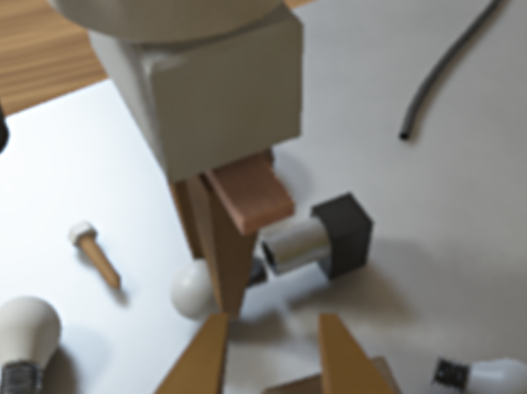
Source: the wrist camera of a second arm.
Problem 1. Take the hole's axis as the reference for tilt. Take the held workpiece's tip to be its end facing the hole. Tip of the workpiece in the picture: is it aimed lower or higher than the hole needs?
lower

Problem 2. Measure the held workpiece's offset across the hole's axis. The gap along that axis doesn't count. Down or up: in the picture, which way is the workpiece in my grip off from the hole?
down

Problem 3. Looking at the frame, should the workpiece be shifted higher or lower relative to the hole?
Higher
